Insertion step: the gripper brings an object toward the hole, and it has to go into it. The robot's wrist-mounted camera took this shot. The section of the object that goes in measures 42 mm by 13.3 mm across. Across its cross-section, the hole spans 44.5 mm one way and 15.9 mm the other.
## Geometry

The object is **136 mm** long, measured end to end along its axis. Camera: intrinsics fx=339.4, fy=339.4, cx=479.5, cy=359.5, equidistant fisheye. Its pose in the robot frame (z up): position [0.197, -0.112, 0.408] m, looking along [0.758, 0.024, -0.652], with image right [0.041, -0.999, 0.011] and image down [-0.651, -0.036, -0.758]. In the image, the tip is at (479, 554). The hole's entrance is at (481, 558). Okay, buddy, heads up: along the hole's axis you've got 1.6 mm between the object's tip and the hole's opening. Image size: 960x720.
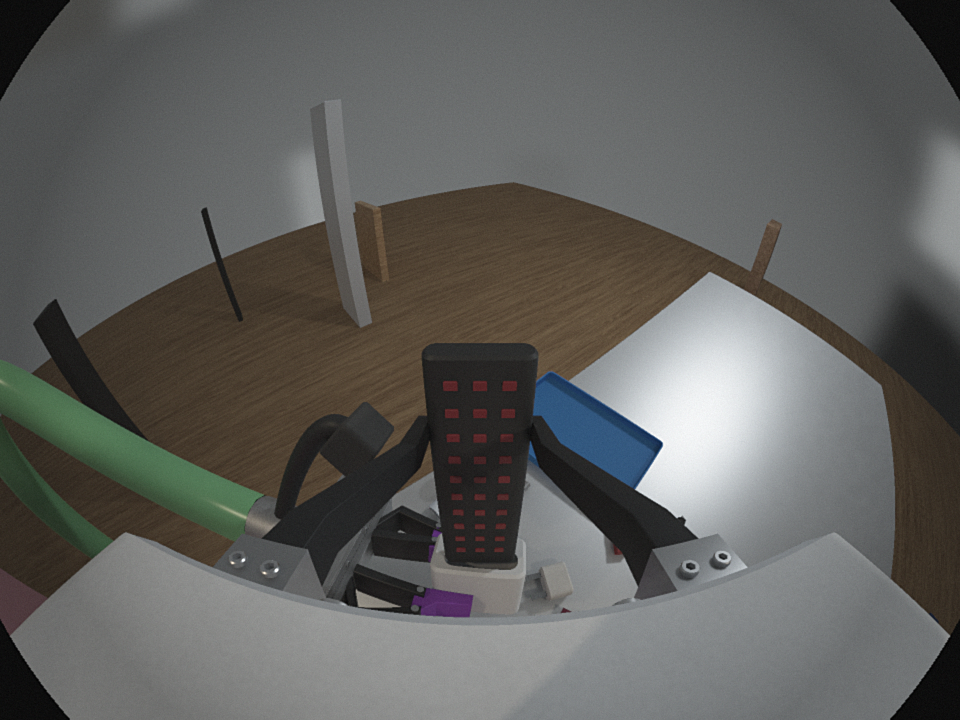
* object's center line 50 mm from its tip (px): (479, 505)
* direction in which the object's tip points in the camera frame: [0.00, 0.89, 0.45]
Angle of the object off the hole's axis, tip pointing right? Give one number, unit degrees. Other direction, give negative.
1
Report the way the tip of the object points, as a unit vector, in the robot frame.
[-0.24, -0.02, -0.97]
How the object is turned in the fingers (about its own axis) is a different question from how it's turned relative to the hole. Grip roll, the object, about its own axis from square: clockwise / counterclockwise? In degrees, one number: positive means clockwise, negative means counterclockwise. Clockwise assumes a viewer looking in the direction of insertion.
0
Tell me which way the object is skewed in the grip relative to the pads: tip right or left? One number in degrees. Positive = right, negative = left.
0
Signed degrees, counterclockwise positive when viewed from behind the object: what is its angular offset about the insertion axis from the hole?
+5
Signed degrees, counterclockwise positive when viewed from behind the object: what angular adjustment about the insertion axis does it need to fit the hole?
-5
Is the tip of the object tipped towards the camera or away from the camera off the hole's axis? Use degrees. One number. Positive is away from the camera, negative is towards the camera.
11
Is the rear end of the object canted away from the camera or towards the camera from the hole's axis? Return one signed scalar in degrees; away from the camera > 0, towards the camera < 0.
-11
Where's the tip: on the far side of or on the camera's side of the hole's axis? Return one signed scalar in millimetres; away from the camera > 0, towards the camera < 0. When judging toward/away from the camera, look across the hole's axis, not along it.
2.2
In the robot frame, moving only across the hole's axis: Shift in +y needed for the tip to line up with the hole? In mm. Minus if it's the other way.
-0.8
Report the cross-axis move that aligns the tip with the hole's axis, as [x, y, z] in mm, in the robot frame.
[-2.0, -0.8, 0.9]
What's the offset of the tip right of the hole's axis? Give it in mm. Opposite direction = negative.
-0.8
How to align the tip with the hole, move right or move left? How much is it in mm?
right, 0.8 mm
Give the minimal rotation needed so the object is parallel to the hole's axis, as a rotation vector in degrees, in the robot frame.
[1, 11, -1]
